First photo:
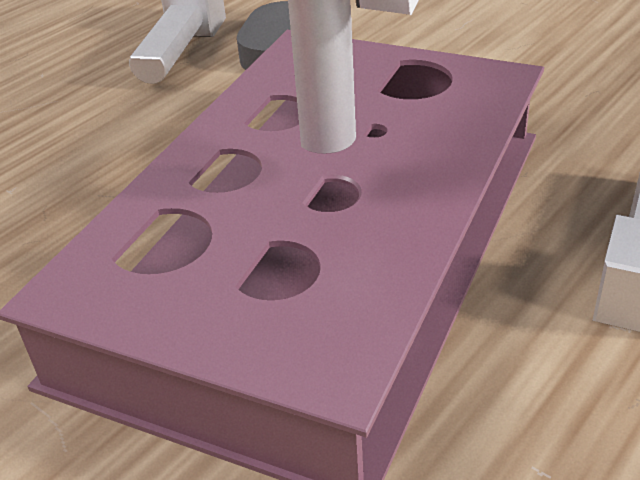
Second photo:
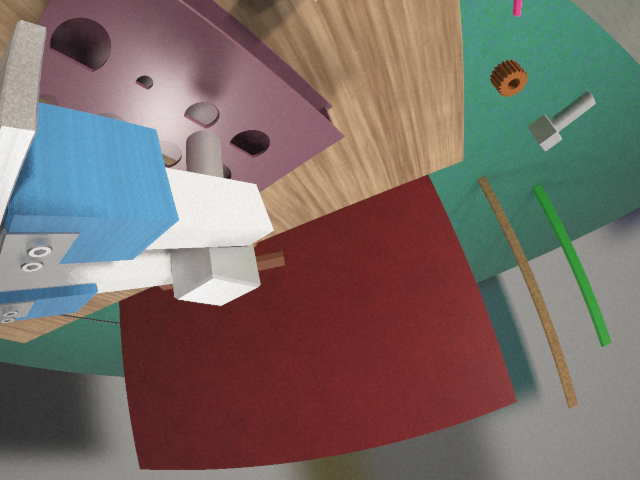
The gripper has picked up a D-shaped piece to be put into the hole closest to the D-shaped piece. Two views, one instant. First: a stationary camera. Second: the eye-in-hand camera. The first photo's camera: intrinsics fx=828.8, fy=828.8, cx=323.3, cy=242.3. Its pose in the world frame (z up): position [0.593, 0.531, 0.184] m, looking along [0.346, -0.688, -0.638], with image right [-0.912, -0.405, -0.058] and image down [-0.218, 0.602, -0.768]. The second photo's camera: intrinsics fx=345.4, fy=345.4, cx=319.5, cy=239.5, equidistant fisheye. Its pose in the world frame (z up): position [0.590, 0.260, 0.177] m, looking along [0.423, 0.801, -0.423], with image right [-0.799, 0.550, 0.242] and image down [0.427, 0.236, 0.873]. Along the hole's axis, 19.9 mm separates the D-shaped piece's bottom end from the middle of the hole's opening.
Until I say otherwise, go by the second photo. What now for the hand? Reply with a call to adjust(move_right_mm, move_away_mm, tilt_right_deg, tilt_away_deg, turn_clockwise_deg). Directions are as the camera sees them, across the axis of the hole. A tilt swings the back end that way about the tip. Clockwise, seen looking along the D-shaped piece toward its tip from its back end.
adjust(0.0, 0.0, 0, 0, 0)
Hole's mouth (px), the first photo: (330, 192)
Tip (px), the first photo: (326, 138)
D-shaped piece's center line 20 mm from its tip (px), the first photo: (322, 77)
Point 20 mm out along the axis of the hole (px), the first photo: (326, 138)
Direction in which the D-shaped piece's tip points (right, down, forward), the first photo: [0.06, 0.77, 0.64]
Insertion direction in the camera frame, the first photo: [0.06, 0.77, 0.64]
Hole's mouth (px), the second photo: (201, 116)
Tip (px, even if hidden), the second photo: (202, 142)
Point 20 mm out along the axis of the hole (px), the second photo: (202, 142)
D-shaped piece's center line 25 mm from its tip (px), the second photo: (205, 180)
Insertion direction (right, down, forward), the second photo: [-0.24, -0.87, 0.42]
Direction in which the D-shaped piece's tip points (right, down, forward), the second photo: [-0.24, -0.87, 0.42]
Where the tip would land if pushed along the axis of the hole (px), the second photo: (201, 116)
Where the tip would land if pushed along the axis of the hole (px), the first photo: (330, 192)
